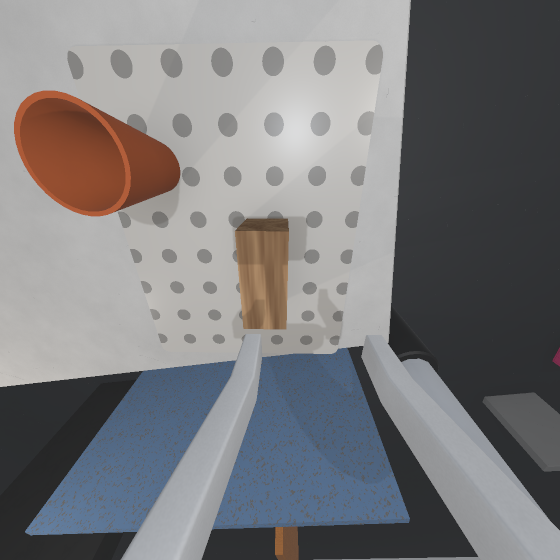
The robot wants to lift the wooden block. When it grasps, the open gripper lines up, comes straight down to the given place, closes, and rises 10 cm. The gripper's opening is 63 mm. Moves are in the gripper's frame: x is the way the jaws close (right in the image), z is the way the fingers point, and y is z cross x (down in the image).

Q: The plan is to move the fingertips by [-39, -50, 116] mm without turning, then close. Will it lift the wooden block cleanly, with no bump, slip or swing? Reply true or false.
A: true

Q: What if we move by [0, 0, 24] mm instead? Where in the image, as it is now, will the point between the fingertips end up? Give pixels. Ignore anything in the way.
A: [308, 322]

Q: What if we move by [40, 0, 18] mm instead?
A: [367, 328]

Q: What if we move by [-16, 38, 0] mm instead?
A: [286, 386]

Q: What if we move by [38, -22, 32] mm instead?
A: [362, 290]

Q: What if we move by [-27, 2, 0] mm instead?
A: [269, 347]

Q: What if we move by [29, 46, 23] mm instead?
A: [341, 368]

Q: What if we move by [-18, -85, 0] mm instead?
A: [284, 200]

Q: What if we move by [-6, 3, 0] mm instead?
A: [302, 349]
